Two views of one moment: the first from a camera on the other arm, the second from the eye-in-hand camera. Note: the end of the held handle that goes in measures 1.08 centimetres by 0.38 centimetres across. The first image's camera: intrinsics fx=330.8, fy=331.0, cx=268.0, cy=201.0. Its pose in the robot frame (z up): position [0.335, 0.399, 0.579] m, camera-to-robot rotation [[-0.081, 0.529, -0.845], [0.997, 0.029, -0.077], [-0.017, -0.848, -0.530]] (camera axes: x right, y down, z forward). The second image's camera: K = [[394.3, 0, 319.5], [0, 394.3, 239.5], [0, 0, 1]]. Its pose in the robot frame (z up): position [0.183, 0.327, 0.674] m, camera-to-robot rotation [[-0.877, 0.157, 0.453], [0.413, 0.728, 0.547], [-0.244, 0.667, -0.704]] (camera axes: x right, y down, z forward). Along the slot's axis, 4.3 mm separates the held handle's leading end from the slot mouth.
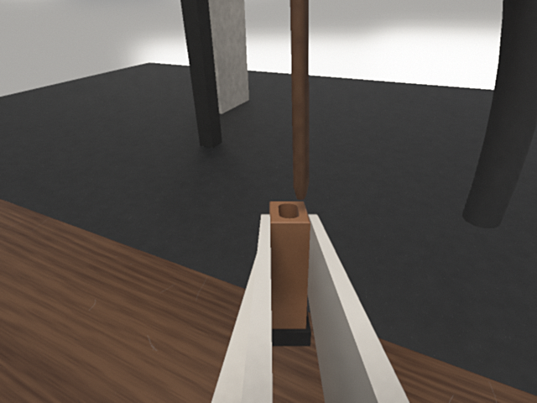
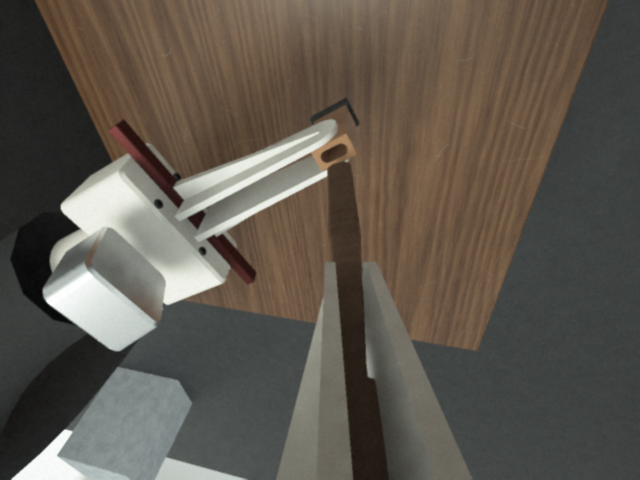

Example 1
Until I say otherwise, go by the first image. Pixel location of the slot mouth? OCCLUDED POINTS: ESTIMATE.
(288, 210)
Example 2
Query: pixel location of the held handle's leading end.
(301, 196)
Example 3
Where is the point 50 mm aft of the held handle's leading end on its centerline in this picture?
(299, 10)
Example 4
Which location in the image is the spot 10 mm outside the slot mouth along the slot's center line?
(289, 178)
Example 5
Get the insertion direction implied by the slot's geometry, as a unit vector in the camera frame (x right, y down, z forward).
[0.00, 0.95, 0.32]
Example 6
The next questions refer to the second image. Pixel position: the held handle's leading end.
(338, 164)
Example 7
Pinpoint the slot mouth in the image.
(334, 153)
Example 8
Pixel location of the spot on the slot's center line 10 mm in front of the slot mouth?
(333, 163)
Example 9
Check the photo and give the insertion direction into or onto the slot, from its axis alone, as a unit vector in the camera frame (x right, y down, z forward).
[0.04, -0.61, 0.79]
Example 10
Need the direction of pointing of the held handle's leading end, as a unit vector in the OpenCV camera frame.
[0.01, -0.56, 0.83]
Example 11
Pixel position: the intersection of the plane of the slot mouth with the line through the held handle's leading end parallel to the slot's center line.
(338, 160)
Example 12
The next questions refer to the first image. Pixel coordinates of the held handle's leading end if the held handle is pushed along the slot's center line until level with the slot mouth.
(301, 210)
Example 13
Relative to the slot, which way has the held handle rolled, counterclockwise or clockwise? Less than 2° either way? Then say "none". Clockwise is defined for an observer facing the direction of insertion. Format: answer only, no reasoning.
Clockwise
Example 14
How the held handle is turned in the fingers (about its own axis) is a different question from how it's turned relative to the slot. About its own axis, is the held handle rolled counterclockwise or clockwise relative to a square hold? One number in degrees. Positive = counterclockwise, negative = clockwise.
14
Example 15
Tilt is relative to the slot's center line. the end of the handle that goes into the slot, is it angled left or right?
right
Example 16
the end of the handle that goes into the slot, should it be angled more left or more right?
left
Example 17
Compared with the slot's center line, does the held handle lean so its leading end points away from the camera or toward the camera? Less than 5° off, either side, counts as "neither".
neither
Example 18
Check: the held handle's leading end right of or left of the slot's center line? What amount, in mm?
Right, 3.9 mm
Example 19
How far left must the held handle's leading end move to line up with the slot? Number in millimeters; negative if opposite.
3.9
